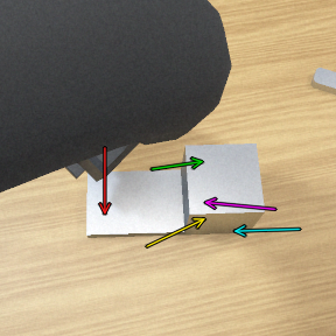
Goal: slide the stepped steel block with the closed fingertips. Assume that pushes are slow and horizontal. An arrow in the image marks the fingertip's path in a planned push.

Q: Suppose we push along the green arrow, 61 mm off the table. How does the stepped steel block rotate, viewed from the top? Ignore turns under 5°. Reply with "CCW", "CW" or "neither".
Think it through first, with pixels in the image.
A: The push goes from [151, 169] to [201, 161].
In the image, it goes mostly right.
The center of mass is at [201, 193]. Projected to the push's height, it's at [204, 182].
The push's line passes above the center of mass.
Pushing right, above the center of mass, turns it clockwise.
Answer: CW
